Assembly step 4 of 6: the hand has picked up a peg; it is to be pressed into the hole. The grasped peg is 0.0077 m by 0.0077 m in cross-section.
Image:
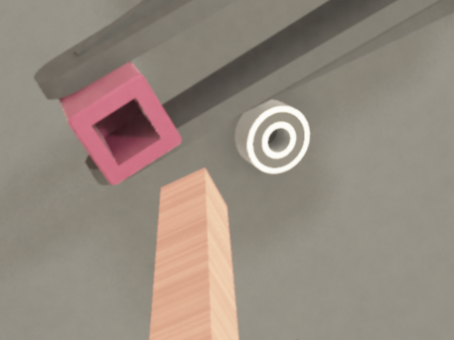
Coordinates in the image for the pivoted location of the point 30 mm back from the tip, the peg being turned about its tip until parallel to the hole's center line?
x=260, y=293

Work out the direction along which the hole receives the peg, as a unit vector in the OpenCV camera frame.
[-0.28, -0.39, 0.88]

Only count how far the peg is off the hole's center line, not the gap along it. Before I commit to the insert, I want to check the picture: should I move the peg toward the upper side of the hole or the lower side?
Move it toward the upper side in the picture.

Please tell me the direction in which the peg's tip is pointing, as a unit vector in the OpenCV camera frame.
[-0.01, -0.46, 0.89]

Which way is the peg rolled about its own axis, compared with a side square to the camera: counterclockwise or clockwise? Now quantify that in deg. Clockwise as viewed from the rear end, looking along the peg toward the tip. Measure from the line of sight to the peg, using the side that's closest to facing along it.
Counterclockwise, 27°

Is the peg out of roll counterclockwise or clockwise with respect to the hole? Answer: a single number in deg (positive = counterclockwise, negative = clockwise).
-2

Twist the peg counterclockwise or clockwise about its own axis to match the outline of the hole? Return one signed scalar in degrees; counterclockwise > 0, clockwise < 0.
2

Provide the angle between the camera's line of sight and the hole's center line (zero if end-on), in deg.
22°

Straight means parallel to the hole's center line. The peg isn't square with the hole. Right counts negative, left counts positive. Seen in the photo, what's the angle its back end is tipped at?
16°

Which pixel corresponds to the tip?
x=194, y=197

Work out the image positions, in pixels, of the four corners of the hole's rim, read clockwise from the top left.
x=91, y=125, x=135, y=97, x=161, y=138, x=118, y=165

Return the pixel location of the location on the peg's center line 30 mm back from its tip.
x=195, y=311

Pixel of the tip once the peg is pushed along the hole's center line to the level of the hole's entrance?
x=184, y=182

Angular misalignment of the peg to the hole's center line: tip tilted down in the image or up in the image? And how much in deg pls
Up, 4°

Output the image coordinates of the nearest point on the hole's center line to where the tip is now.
x=134, y=145
